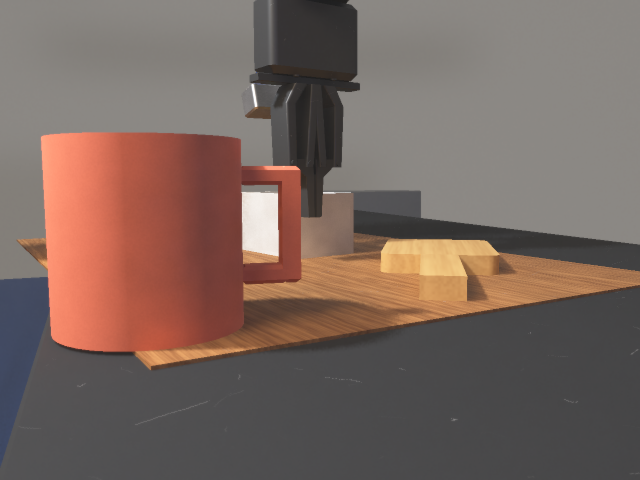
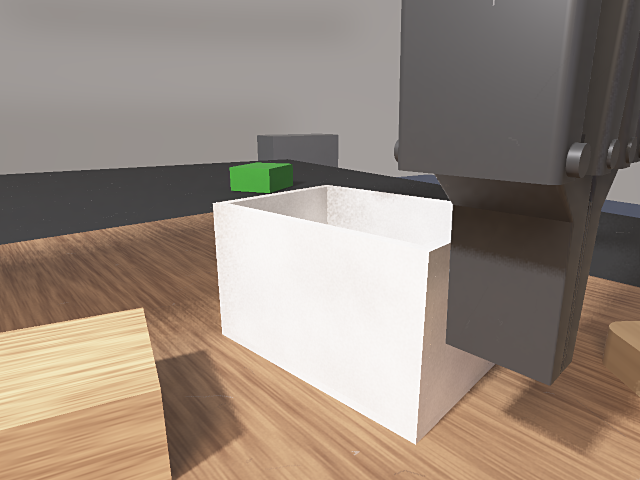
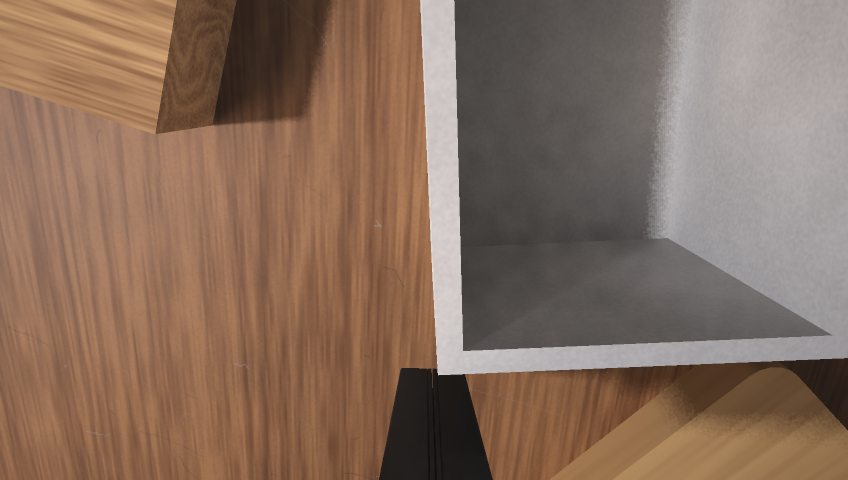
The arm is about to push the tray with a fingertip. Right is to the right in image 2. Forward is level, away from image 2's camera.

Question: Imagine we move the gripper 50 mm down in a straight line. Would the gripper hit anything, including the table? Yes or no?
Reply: Yes
